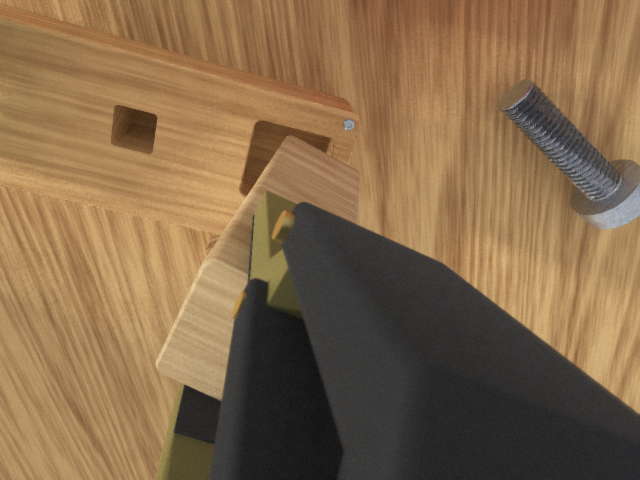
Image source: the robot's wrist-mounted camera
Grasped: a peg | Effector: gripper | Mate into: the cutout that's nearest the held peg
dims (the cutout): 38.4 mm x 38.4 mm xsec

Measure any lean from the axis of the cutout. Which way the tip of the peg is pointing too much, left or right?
It points too much to the right.

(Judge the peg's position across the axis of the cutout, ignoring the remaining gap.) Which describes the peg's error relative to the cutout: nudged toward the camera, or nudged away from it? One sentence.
It's nudged away from the camera.

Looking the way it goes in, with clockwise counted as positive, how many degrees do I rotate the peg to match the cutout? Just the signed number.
-11.9

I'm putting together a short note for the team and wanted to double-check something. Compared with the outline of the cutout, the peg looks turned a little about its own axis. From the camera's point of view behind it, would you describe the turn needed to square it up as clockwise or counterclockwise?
Counterclockwise

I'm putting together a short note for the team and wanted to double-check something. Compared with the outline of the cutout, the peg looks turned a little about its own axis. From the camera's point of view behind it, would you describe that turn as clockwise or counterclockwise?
Clockwise

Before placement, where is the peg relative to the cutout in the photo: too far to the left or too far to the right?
It's too far to the right.
